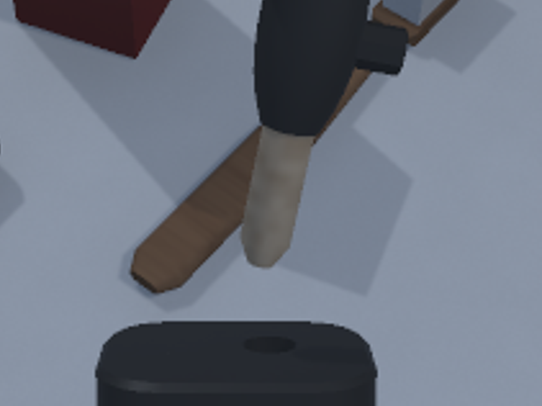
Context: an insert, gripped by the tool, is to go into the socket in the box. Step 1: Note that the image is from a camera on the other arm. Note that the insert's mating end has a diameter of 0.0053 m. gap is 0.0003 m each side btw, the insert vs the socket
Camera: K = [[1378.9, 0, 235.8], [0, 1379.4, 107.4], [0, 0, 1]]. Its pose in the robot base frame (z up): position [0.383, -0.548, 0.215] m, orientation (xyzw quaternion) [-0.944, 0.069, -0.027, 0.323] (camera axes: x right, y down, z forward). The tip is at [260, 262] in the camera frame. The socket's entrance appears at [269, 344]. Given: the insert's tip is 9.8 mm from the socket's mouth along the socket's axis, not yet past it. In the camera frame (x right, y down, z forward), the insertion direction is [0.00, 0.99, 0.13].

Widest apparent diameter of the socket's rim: 55 px
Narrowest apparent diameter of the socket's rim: 17 px
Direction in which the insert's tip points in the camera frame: [-0.19, 0.94, 0.28]
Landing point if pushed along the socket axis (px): [260, 353]
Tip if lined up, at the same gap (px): [270, 255]

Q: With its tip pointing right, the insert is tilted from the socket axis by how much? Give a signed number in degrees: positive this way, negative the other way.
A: -11

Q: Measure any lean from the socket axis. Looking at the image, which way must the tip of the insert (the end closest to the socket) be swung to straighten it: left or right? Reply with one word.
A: right

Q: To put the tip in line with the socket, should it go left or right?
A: Right

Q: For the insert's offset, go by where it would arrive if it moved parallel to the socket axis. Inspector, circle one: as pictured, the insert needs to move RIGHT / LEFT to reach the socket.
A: Right

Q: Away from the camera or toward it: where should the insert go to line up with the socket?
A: Away from it

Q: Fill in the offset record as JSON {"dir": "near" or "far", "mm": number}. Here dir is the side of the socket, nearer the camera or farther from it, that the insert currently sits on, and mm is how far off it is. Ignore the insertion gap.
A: {"dir": "near", "mm": 3}

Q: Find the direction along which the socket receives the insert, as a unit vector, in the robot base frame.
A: [-0.10, -0.70, -0.71]

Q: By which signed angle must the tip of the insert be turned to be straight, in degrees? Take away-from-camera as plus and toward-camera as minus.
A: -9°

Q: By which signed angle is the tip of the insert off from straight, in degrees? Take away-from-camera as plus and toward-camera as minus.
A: +9°

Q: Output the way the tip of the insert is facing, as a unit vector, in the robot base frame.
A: [-0.27, -0.54, -0.80]
